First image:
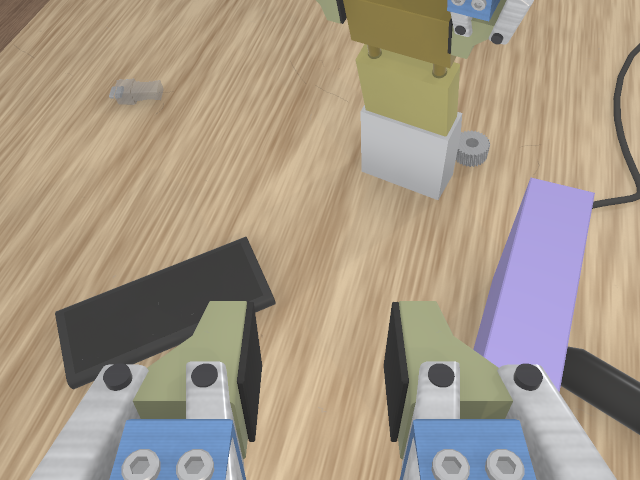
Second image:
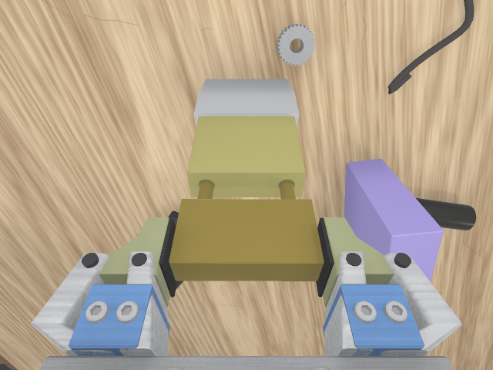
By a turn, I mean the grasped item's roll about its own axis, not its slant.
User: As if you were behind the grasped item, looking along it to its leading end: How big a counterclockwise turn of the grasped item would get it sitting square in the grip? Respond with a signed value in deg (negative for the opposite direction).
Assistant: 0

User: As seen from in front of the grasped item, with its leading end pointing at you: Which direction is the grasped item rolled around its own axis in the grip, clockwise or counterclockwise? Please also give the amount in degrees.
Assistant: 0°

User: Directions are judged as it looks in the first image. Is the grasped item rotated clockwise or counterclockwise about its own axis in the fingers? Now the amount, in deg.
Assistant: 0°
